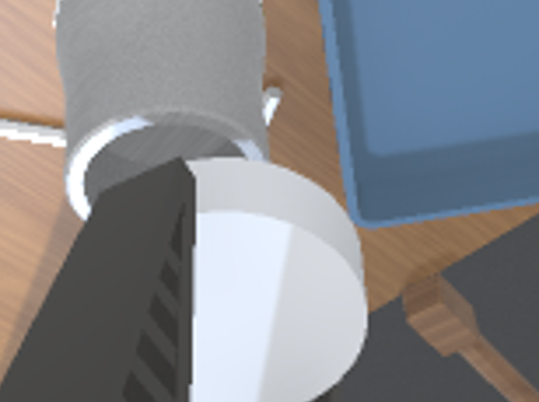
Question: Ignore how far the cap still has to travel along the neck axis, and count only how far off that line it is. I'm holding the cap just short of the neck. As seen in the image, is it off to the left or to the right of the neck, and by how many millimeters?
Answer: To the right, 7 mm
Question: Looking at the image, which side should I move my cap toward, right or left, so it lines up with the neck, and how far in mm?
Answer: Left, 7 mm
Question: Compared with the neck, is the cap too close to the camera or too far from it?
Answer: Too close
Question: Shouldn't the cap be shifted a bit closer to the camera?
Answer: No
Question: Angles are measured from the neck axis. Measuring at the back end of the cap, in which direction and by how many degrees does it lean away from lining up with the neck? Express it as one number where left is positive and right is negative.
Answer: +4.5°
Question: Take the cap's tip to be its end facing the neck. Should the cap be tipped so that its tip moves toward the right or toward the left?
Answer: Its tip should move toward the left.
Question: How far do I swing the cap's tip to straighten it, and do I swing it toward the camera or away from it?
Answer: 10.2°, toward the camera
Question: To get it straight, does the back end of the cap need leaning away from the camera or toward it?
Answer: Away from the camera
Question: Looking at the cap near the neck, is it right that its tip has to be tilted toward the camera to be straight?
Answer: Yes
